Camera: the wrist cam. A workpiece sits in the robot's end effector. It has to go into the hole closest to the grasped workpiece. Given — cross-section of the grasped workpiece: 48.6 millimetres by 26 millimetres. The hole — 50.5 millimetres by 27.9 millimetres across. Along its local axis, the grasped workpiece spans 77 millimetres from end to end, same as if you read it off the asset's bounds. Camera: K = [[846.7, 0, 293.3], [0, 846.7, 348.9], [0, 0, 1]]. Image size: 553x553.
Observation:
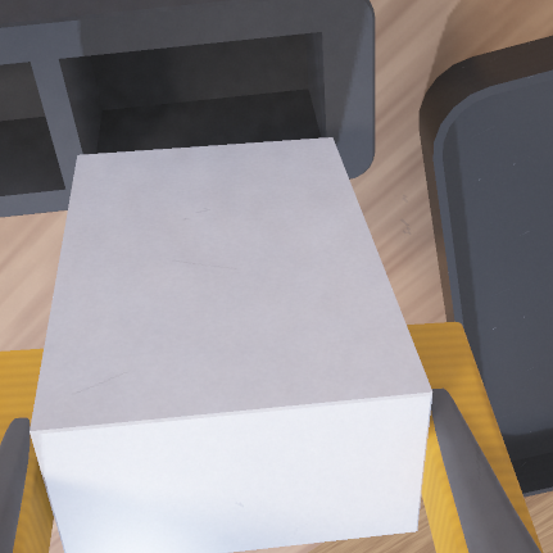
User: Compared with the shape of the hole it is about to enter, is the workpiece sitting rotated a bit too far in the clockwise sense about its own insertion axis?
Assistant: Yes

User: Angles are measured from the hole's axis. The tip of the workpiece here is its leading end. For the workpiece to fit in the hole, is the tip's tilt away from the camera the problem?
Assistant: Yes

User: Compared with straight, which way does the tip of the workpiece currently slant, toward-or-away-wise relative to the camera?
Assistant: Away from the camera

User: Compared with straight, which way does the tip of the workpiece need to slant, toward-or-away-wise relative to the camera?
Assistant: Toward the camera

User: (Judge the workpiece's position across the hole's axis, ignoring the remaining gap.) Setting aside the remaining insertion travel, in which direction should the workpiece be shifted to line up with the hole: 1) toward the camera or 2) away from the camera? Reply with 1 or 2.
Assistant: 1

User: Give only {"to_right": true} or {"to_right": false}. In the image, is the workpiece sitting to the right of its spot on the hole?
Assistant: {"to_right": true}

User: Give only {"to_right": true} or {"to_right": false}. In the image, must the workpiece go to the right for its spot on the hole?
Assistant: {"to_right": false}

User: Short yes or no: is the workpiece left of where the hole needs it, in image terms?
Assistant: No
